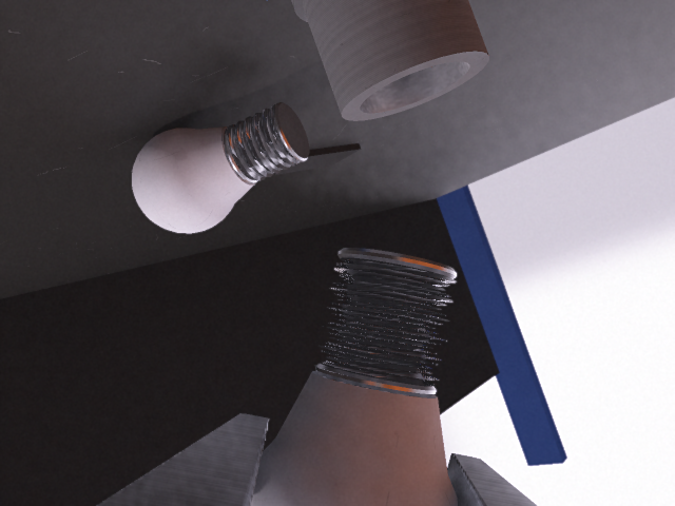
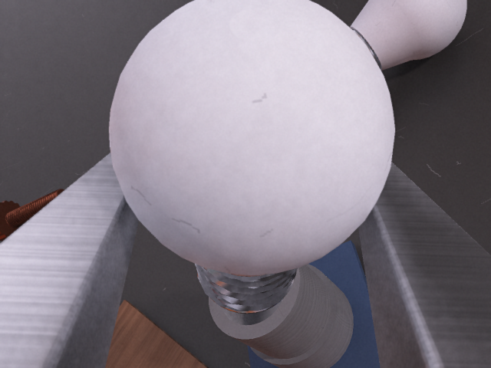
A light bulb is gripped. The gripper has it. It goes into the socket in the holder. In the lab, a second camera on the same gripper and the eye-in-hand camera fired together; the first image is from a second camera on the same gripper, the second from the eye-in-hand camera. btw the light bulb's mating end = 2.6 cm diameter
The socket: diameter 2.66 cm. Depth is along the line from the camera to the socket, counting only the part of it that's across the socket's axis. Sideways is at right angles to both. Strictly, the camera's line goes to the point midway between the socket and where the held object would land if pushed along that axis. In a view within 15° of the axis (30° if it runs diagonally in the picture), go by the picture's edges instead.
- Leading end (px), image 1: (397, 259)
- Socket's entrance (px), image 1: (414, 88)
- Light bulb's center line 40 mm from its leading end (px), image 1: (361, 452)
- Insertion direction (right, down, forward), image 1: [-0.33, -0.94, 0.05]
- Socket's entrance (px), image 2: (252, 286)
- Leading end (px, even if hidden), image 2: (246, 267)
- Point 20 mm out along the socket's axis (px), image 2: (220, 264)
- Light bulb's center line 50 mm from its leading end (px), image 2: (250, 152)
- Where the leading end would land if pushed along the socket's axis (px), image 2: (304, 309)
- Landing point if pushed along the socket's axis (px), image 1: (340, 99)
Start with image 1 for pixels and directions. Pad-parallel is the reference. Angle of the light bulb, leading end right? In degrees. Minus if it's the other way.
0
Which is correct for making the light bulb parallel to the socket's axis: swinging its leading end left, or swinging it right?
Left
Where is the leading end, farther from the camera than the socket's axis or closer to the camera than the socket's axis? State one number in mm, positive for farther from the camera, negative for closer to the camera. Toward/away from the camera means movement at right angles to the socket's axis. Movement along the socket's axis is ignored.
-15
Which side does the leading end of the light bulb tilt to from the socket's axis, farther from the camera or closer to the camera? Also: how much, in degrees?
Farther, 8 degrees
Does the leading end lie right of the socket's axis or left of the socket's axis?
Left
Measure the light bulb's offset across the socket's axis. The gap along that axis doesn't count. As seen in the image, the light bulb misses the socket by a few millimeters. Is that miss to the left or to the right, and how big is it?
To the left, 16 mm
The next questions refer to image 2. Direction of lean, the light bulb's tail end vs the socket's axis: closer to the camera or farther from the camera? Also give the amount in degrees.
Closer, 25 degrees
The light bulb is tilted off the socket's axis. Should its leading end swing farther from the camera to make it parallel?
No
